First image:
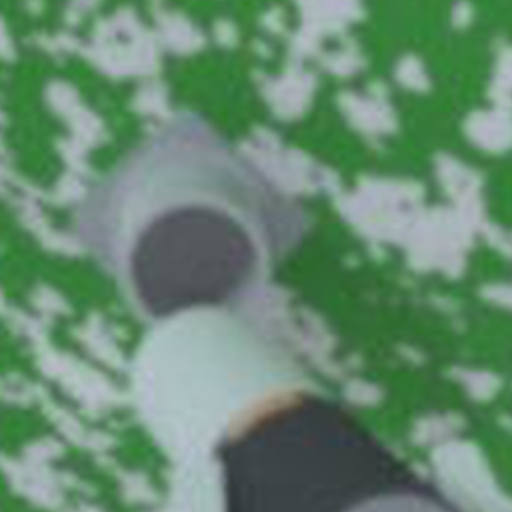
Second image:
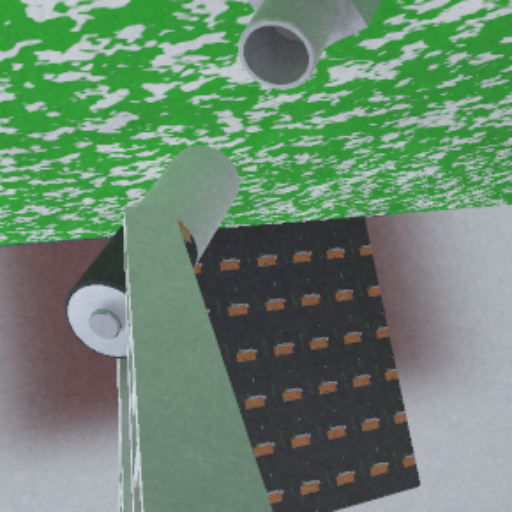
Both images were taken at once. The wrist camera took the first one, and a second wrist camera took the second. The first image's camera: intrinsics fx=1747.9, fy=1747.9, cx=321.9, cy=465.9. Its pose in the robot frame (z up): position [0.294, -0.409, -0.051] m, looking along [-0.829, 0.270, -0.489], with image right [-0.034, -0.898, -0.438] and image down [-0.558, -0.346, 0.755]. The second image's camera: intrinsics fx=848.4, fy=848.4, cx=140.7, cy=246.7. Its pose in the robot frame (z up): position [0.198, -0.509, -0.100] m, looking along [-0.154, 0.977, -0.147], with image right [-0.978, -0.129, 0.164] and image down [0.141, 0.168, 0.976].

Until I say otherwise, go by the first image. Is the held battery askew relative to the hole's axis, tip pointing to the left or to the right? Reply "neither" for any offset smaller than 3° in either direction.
Left
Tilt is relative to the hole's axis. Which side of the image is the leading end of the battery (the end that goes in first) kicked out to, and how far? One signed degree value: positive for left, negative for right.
14.4°
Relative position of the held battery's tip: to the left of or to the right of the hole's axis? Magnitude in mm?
0.0 mm
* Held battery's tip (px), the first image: [201, 378]
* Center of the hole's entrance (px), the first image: [194, 268]
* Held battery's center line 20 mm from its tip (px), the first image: [262, 444]
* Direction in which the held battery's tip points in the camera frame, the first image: [-0.33, -0.33, 0.88]
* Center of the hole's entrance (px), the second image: [275, 55]
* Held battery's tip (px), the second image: [204, 178]
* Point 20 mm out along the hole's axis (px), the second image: [247, 105]
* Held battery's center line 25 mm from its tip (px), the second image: [162, 240]
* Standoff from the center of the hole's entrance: 45.6 mm
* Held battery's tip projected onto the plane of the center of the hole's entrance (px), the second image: [274, 55]
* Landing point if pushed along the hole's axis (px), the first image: [194, 267]
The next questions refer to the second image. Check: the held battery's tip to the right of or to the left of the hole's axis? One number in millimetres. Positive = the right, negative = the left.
-0.2
